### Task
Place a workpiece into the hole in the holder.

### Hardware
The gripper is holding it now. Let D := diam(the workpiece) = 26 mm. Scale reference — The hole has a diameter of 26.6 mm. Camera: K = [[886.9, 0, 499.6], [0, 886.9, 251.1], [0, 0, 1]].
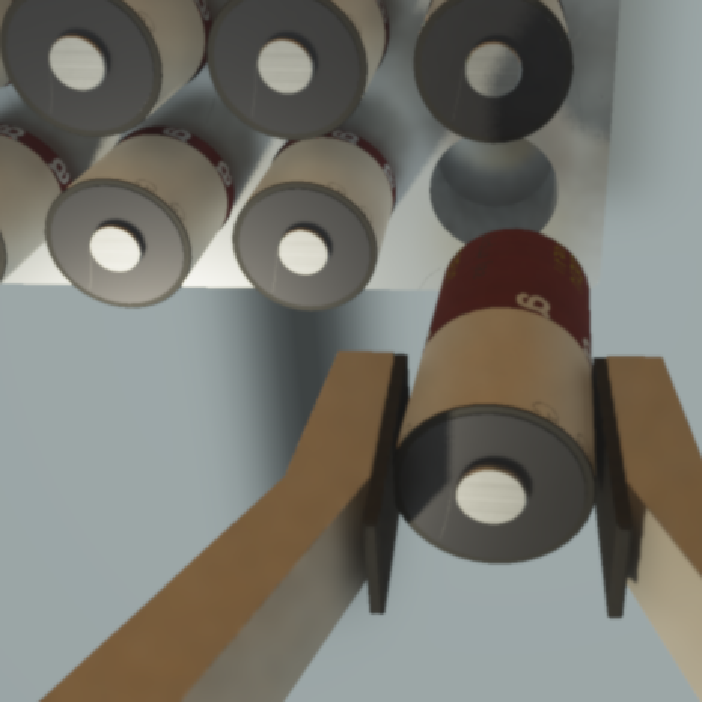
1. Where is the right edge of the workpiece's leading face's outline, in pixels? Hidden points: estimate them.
[589, 298]
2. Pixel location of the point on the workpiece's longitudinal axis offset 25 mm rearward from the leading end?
[505, 376]
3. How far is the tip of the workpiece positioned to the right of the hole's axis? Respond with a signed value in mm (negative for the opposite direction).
4
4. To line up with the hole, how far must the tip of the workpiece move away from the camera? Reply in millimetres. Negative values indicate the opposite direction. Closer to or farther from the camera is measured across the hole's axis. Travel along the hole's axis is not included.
-5
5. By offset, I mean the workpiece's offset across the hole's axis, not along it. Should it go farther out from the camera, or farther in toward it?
Farther in toward the camera, 5 mm.
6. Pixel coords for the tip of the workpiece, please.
[515, 294]
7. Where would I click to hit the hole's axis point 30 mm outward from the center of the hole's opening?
[491, 259]
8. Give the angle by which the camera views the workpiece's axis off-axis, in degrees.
29.5
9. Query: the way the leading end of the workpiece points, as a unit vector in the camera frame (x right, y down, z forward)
[0.07, -0.45, 0.89]
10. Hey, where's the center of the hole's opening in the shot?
[493, 192]
